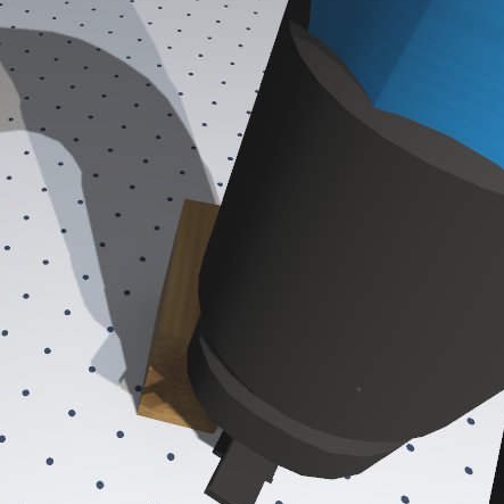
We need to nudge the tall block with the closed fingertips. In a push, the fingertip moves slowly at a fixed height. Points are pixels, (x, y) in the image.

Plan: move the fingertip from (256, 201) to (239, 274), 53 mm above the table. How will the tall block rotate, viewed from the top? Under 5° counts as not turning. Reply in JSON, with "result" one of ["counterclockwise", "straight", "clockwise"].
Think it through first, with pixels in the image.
In the image, it goes mostly down.
The center of mass is at (199, 322). Projected to the push's height, it's at (206, 304).
The push's line passes right of the center of mass.
Pushing down, right of the center of mass, turns it clockwise.
Answer: {"result": "clockwise"}
